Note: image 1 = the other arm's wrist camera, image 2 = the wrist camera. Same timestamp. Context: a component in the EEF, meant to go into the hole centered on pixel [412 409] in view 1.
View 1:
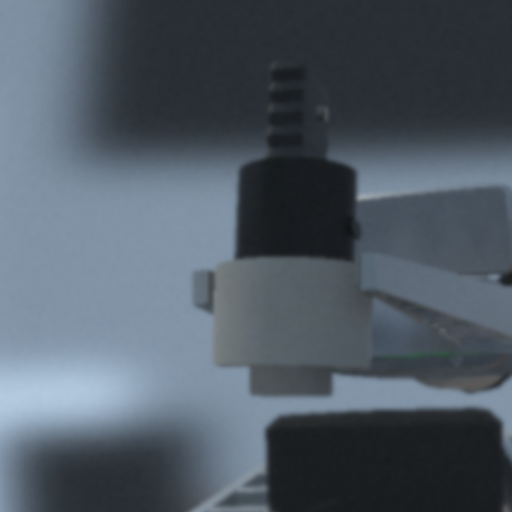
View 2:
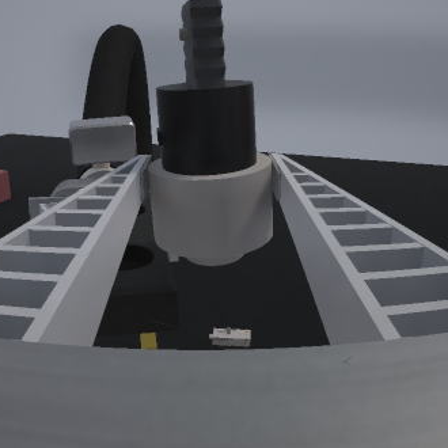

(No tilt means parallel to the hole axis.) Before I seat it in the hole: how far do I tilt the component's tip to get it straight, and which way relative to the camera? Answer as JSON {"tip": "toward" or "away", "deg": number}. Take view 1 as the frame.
{"tip": "toward", "deg": 2}
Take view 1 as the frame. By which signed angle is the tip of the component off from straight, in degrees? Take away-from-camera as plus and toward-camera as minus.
+2°
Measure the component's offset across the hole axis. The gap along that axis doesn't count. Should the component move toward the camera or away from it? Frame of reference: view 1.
toward
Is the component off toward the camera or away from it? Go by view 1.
away
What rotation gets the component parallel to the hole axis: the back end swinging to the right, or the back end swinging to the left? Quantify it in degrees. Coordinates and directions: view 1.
Left, 3°
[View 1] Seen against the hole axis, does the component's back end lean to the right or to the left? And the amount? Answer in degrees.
Right, 3°
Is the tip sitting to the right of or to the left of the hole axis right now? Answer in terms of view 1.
Left
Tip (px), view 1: (291, 396)
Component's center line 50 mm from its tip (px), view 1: (297, 184)
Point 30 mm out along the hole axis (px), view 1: (409, 270)
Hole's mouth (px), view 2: (123, 255)
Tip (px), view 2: (215, 252)
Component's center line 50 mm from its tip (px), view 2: (205, 94)
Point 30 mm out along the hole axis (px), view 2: (117, 169)
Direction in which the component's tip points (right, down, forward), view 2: [0.06, 0.97, 0.21]
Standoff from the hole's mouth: 3.7 mm
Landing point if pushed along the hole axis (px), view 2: (215, 263)
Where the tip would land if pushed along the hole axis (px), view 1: (291, 412)
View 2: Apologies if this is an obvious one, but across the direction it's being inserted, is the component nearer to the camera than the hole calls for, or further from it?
nearer
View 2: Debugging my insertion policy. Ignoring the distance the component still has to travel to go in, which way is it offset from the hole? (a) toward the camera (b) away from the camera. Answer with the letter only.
a
